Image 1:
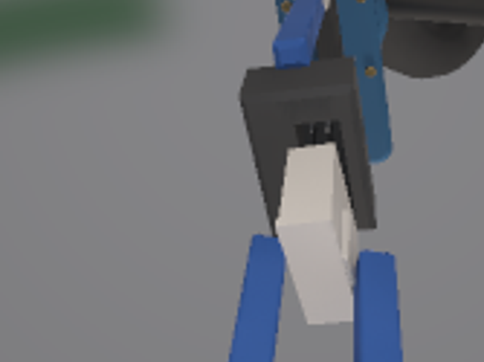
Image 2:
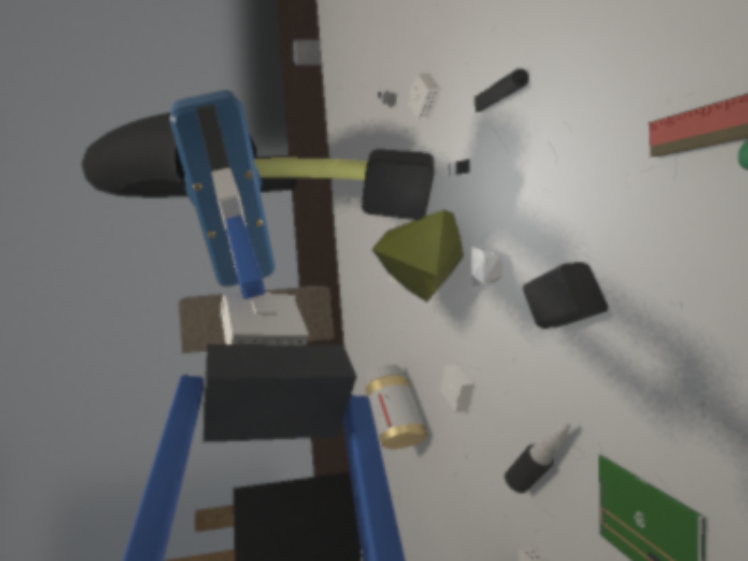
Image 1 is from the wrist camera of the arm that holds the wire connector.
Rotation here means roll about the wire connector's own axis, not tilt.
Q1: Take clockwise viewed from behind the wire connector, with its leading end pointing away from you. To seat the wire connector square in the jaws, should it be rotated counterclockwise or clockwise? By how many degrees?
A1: clockwise, 20°

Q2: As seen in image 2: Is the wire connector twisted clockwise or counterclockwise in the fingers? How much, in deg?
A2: clockwise, 20°

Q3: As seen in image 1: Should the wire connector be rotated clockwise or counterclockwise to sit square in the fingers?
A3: clockwise
